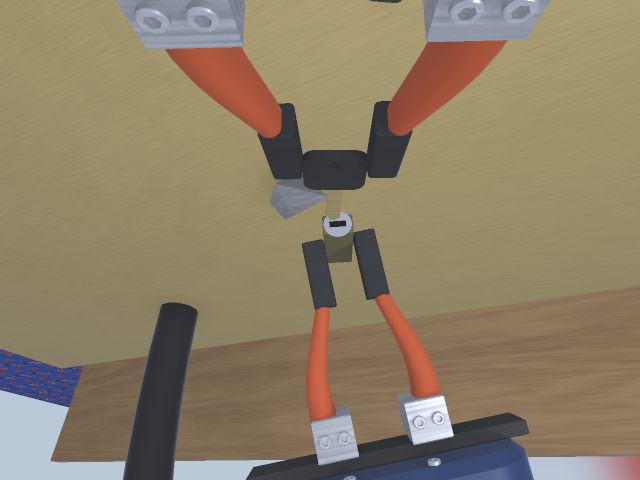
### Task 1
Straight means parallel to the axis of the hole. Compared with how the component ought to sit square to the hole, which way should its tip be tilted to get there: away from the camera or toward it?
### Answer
Toward it
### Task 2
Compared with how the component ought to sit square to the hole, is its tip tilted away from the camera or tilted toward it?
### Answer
Away from the camera
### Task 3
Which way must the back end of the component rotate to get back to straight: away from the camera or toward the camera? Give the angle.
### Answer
Away from the camera, 2°
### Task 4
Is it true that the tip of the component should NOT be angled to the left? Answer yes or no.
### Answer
yes
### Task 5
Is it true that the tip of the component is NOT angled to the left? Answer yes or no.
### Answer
no
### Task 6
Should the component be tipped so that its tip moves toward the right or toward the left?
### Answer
Its tip should move toward the right.
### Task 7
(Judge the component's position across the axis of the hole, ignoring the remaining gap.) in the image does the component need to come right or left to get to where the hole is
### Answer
right
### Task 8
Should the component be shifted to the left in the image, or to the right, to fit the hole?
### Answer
It should be shifted to the right.
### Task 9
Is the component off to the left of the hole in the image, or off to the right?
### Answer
It's off to the left.
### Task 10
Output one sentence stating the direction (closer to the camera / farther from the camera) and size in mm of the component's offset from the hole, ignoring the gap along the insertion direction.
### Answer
The component is 2.2 mm farther from the camera.
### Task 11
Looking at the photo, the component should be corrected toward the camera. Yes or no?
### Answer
Yes
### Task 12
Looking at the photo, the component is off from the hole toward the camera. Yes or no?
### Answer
No
